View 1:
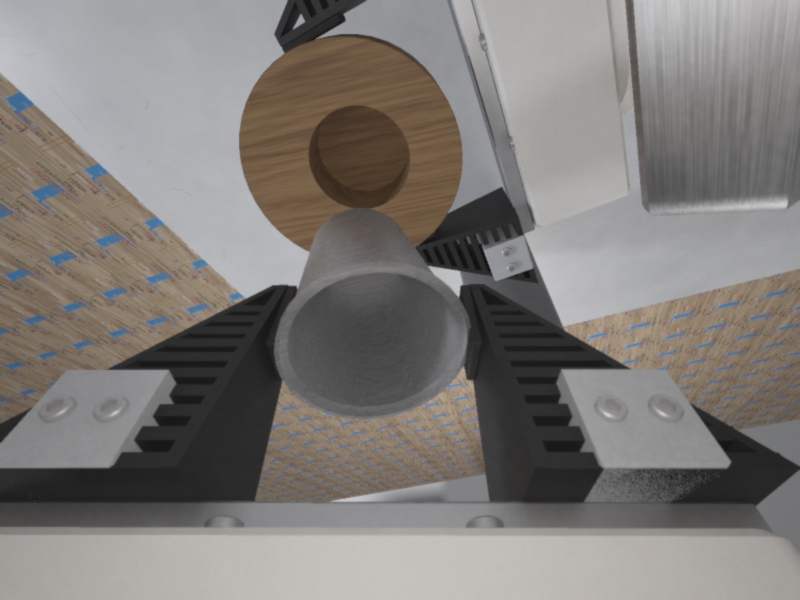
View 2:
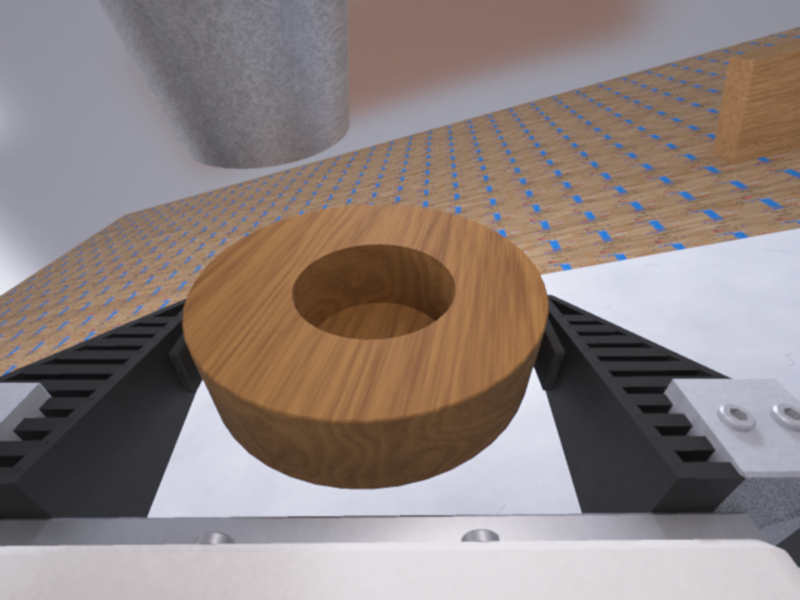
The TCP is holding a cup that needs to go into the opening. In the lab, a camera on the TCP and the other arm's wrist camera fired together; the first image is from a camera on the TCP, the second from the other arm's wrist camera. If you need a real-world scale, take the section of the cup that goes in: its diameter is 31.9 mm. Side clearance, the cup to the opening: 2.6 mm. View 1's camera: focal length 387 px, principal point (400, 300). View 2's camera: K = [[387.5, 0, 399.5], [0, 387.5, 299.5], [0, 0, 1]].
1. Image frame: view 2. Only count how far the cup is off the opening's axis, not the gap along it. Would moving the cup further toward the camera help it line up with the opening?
Yes
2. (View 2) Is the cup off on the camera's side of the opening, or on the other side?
the other side
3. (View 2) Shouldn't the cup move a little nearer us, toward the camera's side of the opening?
Yes
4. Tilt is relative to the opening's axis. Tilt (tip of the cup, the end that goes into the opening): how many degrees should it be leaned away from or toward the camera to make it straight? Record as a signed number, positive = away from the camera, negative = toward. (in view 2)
-9°
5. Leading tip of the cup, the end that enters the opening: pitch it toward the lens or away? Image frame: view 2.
Toward the lens
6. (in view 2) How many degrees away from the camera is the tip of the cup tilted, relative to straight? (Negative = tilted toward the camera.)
9°
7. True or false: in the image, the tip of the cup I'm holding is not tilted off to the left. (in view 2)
True
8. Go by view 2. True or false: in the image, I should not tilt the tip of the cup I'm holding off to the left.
False
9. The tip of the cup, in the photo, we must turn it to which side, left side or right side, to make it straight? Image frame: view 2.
left
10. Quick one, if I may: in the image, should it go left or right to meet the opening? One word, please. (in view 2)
right
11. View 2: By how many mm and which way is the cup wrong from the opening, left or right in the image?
17.9 mm left
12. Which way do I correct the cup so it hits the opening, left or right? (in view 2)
right
